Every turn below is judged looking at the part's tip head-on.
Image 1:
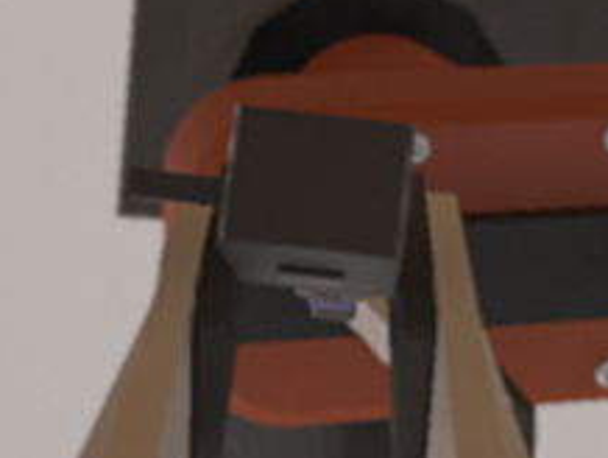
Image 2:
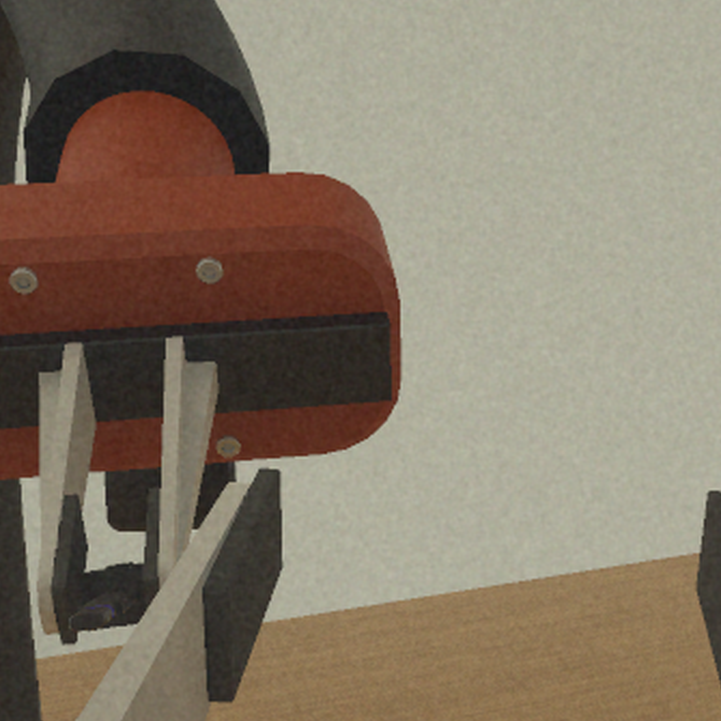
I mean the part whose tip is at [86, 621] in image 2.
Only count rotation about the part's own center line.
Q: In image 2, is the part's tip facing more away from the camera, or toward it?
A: Toward
